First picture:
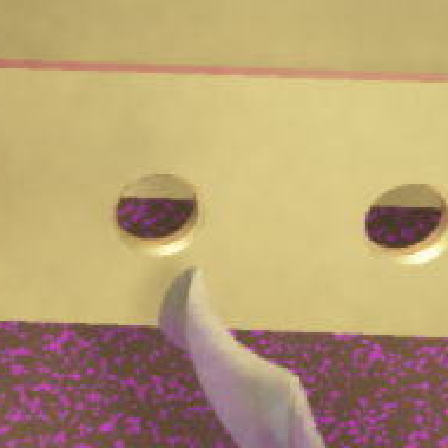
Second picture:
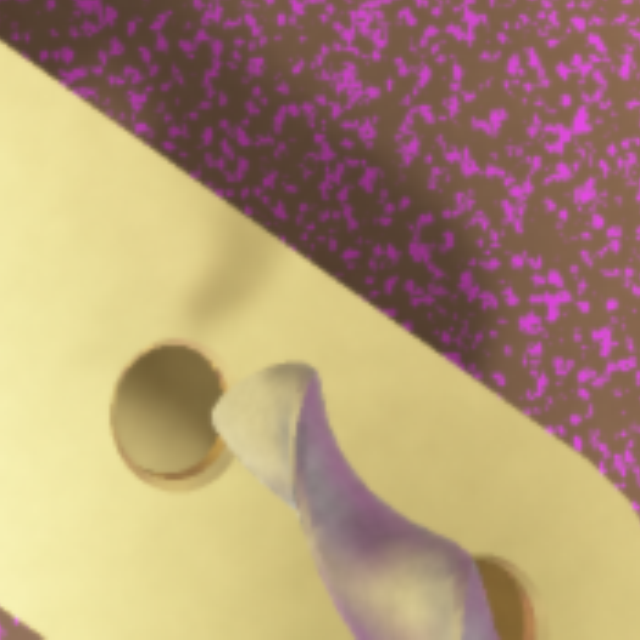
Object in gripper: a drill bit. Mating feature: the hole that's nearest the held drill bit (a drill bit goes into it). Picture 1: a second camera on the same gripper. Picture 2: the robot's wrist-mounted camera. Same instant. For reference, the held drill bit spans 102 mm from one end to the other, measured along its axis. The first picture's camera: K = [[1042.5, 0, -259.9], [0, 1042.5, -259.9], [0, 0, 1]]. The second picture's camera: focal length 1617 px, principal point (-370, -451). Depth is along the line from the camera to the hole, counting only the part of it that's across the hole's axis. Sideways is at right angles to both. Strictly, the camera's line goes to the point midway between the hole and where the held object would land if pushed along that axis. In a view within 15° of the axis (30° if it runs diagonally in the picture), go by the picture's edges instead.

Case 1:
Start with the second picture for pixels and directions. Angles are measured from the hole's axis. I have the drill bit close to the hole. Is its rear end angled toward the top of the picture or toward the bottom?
Bottom
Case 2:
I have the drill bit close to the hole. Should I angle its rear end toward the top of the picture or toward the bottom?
Top
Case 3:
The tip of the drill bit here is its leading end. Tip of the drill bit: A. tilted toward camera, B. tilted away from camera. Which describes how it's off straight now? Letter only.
B
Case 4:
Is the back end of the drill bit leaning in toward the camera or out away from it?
toward
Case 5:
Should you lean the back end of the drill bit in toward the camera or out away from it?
away
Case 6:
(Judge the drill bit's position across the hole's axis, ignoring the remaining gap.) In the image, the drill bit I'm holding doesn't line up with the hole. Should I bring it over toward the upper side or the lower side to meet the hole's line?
lower
